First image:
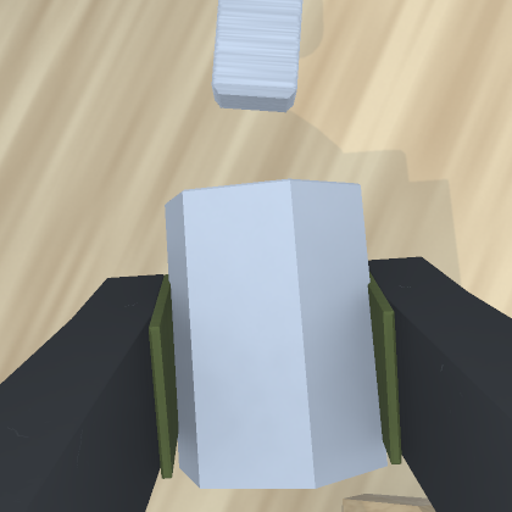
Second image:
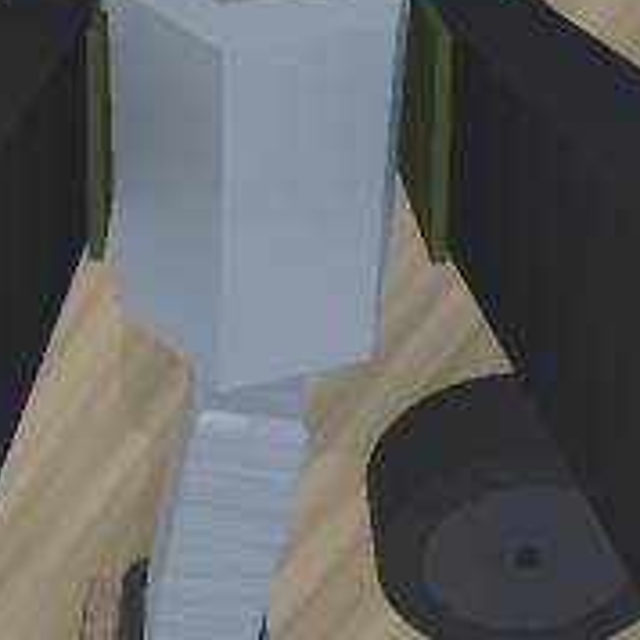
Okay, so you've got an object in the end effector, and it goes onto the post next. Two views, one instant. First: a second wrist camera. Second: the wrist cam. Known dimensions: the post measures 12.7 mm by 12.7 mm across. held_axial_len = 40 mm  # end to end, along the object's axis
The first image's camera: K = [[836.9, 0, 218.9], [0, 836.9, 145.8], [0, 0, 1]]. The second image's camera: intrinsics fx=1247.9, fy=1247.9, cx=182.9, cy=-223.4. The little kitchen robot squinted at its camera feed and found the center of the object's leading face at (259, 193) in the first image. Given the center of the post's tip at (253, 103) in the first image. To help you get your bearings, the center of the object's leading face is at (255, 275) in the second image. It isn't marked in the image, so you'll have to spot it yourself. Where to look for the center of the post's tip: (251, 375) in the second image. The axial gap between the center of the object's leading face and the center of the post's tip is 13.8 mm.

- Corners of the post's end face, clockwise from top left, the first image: (217, 93), (289, 98), (286, 112), (220, 108)
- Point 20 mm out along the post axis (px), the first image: (244, 233)
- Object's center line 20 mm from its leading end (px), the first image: (269, 327)
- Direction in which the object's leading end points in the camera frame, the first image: [-0.07, -0.98, 0.18]
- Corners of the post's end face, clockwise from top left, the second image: (204, 331), (295, 342), (302, 422), (204, 411)
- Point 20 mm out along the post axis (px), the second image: (282, 237)
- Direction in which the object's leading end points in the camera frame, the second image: [0.00, 0.92, 0.40]
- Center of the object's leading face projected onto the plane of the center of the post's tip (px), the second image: (234, 368)
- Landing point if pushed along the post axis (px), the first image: (265, 105)

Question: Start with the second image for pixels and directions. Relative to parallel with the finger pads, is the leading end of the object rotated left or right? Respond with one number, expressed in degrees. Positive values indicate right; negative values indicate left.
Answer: 0

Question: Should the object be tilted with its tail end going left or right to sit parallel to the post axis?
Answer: Right

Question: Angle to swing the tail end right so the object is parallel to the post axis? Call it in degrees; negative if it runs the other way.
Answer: 8

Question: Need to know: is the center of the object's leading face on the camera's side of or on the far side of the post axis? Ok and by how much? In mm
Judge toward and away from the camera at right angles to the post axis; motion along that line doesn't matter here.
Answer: 0 mm

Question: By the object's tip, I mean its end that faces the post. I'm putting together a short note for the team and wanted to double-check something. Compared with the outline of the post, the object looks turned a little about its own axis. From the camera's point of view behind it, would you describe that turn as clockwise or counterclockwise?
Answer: Counterclockwise

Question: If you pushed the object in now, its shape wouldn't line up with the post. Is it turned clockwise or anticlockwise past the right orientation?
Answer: It's turned anticlockwise past it.

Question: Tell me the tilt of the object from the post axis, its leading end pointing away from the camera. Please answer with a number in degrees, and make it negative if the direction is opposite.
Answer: 2

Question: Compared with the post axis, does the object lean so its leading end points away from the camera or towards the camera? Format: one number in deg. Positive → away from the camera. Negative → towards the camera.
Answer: 2

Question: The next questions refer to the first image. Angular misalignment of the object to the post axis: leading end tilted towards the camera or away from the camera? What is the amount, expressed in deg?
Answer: 1 deg away

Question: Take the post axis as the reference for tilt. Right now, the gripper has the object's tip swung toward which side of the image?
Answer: Left

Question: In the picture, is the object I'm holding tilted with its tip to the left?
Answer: Yes
